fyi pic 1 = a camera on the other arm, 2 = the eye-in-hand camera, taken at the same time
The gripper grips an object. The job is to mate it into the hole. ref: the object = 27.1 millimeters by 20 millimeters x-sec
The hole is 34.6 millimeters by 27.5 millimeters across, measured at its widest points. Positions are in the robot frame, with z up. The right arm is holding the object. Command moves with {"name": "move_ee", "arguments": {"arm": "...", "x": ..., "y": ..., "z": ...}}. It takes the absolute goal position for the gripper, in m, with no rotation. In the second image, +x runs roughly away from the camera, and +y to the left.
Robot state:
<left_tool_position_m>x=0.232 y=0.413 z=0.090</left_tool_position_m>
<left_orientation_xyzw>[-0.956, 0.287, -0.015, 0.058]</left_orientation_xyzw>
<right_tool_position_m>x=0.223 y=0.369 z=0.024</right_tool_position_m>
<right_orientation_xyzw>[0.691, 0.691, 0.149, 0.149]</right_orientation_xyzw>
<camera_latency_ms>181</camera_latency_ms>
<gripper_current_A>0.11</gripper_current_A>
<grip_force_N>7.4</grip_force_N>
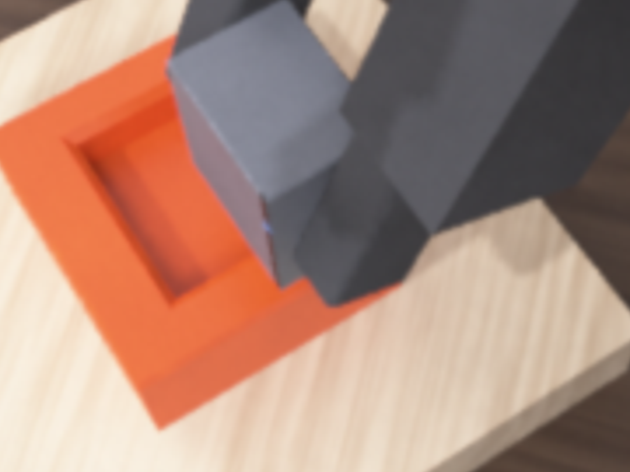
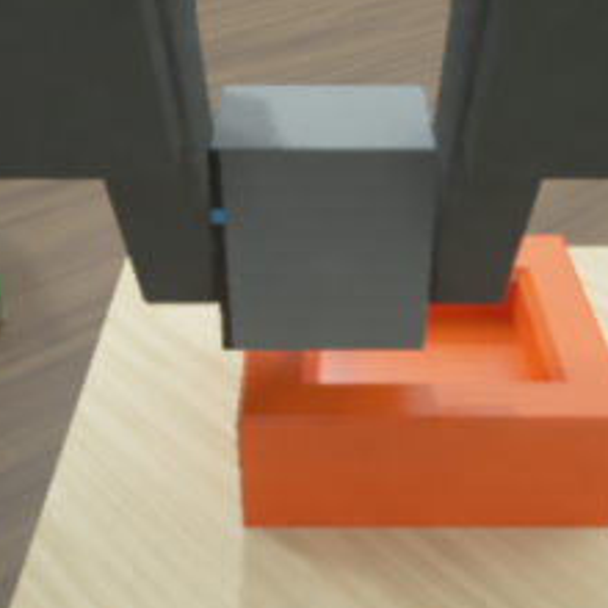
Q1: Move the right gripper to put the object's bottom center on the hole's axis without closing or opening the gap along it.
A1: {"name": "move_ee", "arguments": {"arm": "right", "x": 0.232, "y": 0.353, "z": 0.024}}
